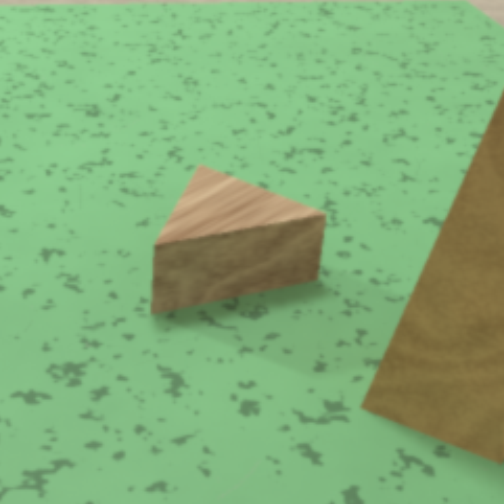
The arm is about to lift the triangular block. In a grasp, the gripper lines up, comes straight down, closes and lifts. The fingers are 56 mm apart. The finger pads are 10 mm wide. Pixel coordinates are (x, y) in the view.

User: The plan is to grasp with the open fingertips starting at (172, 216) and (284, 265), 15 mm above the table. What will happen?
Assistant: It's held firmly, and lifts cleanly.
